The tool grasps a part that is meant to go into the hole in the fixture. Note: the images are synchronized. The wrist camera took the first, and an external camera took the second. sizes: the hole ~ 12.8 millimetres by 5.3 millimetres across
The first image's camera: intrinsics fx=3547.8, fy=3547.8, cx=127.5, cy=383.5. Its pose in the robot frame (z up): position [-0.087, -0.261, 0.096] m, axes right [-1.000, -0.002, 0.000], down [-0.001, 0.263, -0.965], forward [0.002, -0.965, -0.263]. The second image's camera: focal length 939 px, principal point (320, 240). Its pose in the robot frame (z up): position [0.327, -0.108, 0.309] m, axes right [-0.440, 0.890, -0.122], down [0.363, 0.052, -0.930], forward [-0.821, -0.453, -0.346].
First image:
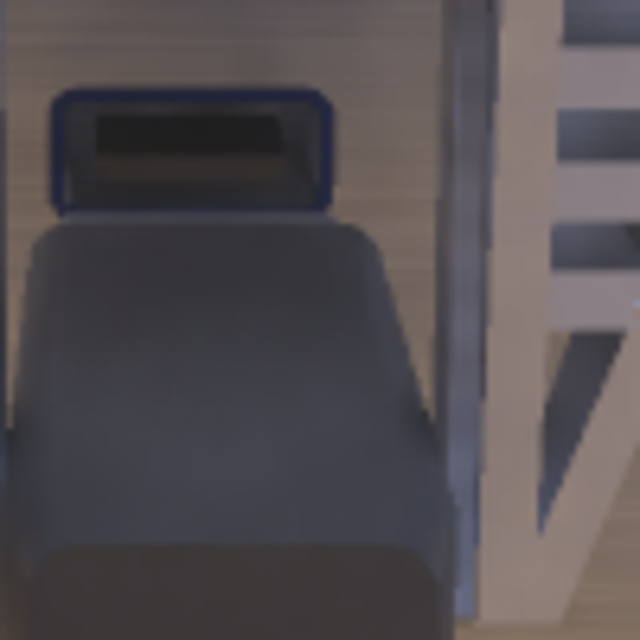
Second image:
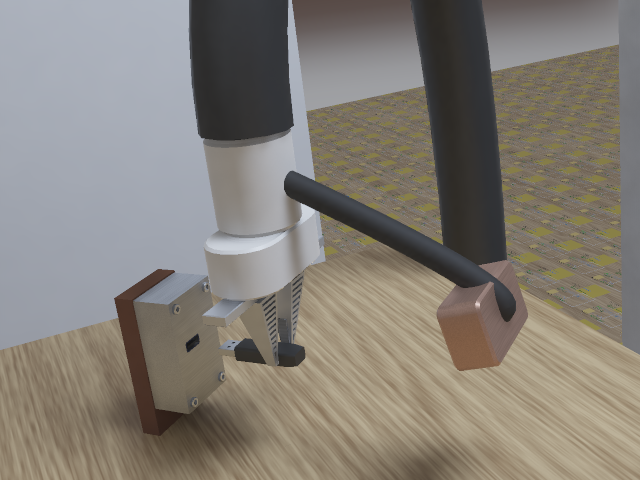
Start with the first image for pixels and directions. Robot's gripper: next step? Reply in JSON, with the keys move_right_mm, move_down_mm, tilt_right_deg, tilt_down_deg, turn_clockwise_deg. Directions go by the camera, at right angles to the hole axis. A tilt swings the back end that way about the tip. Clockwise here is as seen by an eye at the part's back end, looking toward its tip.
{"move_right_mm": 0.0, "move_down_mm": -0.2, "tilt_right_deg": 0, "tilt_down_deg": 0, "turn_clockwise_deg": 0}
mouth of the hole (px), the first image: (191, 155)
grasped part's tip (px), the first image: (198, 262)
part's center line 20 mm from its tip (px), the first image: (208, 382)
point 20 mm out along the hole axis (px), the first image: (197, 245)
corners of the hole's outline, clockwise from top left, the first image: (63, 103), (319, 103), (318, 206), (63, 206)
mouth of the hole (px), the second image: (192, 343)
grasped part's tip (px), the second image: (223, 347)
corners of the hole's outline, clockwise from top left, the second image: (186, 343), (197, 334), (199, 342), (187, 351)
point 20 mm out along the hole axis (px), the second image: (220, 346)
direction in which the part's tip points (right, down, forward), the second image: [-0.89, -0.05, 0.45]
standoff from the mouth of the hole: 22.4 mm
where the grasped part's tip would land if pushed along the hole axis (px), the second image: (192, 343)
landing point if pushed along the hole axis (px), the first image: (190, 159)
